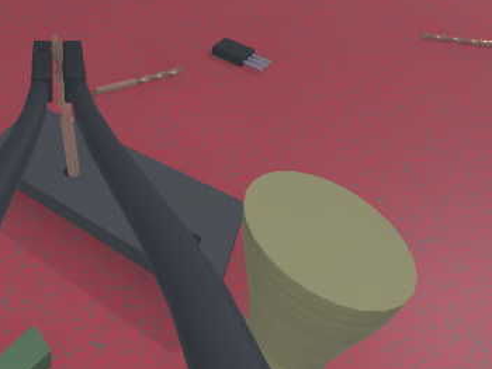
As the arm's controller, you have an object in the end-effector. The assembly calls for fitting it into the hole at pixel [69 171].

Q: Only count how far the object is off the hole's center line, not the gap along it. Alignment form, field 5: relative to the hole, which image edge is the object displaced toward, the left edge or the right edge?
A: Right edge
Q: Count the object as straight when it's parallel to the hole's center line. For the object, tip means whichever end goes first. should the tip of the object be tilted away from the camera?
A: no
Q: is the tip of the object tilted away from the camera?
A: yes
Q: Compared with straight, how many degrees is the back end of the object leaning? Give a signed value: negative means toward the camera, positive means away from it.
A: -4°
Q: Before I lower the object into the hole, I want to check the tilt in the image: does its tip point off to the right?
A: Yes
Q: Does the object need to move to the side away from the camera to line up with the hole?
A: Yes
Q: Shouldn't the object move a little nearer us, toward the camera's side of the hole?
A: No
